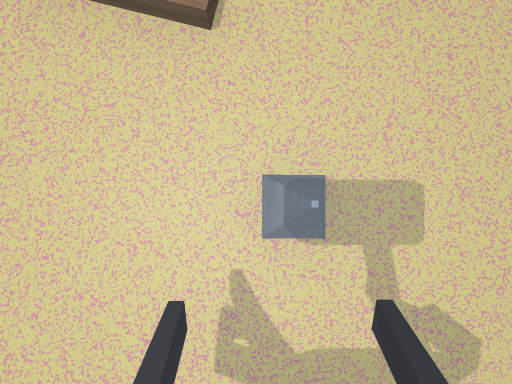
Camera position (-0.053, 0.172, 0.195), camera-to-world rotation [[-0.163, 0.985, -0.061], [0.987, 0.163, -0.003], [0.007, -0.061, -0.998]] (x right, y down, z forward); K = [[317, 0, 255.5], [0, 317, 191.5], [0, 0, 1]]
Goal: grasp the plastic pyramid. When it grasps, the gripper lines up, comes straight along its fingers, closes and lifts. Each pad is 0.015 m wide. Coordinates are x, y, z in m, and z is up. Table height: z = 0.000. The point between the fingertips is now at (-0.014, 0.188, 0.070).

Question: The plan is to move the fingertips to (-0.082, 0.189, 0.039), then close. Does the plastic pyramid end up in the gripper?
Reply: No.

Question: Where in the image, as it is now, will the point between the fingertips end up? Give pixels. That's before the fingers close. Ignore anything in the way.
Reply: (296, 159)

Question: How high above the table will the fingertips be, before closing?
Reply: 0.039 m
